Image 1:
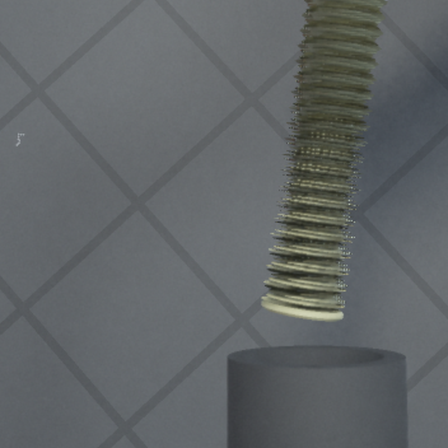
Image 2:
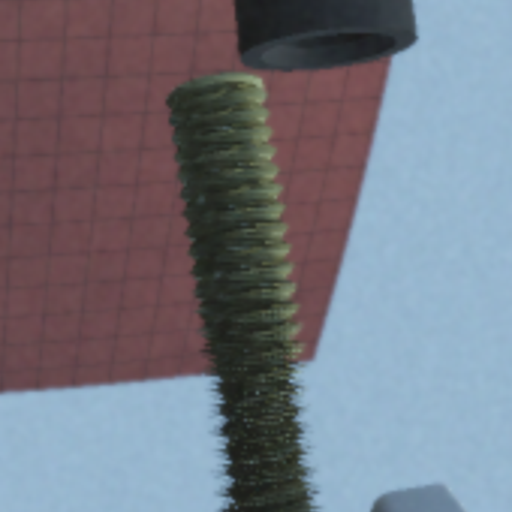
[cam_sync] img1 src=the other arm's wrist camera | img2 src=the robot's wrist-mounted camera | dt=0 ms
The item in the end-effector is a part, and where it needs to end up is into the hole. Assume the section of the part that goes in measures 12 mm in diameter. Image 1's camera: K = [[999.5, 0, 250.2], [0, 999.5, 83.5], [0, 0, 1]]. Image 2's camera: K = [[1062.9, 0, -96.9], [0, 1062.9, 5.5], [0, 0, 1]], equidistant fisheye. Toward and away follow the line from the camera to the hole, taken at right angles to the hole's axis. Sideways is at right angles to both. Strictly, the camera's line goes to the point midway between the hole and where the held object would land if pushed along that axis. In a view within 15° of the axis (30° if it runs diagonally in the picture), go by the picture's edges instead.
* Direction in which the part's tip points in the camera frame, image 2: [-0.05, -0.90, 0.42]

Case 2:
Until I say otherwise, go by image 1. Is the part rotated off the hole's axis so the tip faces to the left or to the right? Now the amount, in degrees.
Left, 9 degrees

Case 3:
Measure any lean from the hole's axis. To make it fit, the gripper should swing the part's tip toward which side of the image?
Right
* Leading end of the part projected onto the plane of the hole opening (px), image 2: [211, 56]
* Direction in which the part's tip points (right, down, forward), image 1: [-0.15, 0.98, -0.10]
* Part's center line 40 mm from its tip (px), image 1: [341, 32]
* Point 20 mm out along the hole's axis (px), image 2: [344, 217]
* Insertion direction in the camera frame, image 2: [-0.02, -0.96, 0.28]

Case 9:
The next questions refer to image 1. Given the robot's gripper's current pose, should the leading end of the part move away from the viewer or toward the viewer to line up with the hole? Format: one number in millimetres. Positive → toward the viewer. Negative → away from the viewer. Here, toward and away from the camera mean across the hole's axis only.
14.6
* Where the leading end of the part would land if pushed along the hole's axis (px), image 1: [301, 342]

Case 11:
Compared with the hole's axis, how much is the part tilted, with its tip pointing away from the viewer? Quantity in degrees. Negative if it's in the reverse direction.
2
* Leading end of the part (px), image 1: [301, 313]
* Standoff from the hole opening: 3.9 mm
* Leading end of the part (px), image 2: [214, 89]
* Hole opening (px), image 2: [329, 50]
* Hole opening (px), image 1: [316, 355]
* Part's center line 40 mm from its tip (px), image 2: [261, 434]

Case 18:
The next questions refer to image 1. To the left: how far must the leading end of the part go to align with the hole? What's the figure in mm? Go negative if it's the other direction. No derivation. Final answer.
-1.9

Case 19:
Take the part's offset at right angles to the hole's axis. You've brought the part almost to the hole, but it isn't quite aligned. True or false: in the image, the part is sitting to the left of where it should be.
True
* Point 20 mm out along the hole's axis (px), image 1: [314, 193]

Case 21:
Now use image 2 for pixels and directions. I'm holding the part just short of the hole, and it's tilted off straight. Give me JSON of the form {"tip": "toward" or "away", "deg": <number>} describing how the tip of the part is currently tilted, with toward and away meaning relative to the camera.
{"tip": "away", "deg": 7}

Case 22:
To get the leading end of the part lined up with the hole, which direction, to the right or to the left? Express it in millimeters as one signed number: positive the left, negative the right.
-14.2

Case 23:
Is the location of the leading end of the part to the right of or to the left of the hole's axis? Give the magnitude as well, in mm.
Left, 14.2 mm
